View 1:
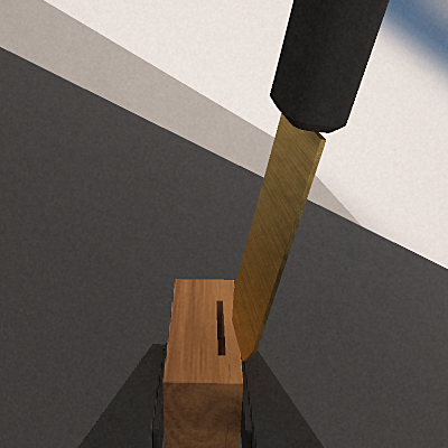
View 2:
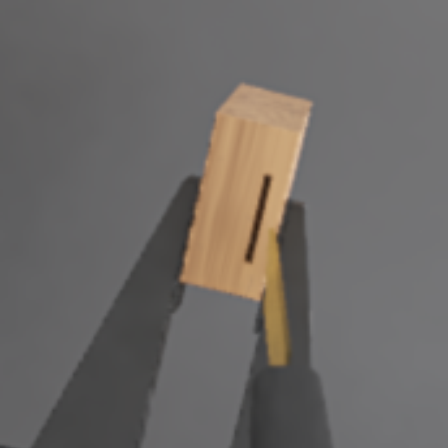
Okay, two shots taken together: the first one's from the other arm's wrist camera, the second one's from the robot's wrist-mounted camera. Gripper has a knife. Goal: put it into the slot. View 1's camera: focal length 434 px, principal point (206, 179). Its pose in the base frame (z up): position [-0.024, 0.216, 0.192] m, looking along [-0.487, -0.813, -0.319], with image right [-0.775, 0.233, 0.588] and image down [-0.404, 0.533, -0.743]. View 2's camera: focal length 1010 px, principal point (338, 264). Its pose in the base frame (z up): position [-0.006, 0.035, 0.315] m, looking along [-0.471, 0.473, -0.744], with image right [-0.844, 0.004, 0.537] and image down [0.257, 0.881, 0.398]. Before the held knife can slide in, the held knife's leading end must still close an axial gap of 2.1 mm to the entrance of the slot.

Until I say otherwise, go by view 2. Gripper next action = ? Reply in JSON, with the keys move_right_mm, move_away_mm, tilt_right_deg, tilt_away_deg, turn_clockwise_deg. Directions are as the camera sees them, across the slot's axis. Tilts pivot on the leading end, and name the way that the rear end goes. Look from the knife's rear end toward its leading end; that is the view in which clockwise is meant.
{"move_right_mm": -5.1, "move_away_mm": -7.3, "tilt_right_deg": -10, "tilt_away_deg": -4, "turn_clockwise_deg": 9}
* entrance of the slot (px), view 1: (220, 325)
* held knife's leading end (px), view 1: (237, 339)
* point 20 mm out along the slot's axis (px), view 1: (222, 266)
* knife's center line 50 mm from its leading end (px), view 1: (285, 177)
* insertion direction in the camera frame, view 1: [-0.01, 0.92, 0.38]
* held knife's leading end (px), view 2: (267, 256)
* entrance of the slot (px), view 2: (258, 219)
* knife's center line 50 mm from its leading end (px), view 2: (280, 364)
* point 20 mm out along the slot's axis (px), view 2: (248, 243)
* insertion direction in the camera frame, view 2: [0.03, -0.31, 0.95]
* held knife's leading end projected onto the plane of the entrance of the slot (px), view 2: (268, 254)
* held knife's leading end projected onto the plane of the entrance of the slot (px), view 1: (237, 345)
